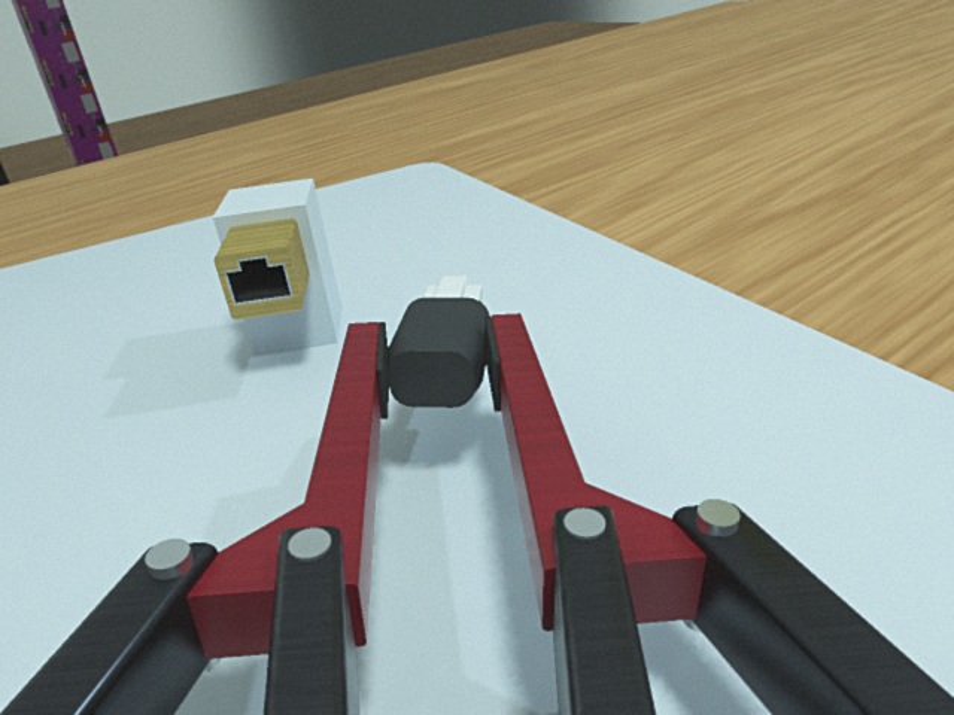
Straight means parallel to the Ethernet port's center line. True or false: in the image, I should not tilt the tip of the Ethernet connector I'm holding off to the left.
False
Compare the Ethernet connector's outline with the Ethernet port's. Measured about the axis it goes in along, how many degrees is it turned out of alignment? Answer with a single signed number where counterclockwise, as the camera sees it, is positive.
-5 degrees
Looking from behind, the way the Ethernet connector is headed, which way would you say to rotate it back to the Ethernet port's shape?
Counterclockwise.
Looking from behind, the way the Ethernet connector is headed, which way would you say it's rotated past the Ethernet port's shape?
Clockwise.
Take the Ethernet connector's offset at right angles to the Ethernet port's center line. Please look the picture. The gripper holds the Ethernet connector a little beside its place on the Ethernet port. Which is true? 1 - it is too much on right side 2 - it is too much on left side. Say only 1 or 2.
1
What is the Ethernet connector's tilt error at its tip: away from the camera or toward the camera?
The tip is off by 3° away from the camera.
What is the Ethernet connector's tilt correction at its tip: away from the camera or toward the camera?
The tip needs 3° toward the camera.
